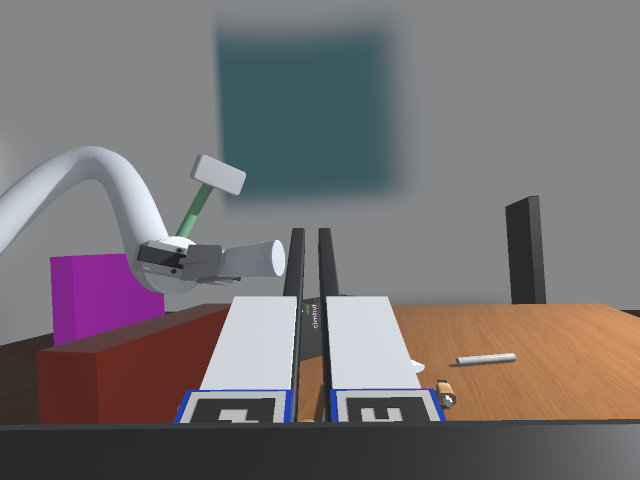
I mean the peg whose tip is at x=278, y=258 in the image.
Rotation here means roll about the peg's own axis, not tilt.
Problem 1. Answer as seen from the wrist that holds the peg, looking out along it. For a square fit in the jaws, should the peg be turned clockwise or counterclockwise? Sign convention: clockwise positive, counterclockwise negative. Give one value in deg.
-17
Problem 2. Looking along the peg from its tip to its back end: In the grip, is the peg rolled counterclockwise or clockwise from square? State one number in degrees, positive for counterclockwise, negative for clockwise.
17
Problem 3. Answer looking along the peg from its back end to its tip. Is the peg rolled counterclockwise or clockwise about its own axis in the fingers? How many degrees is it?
clockwise, 17°
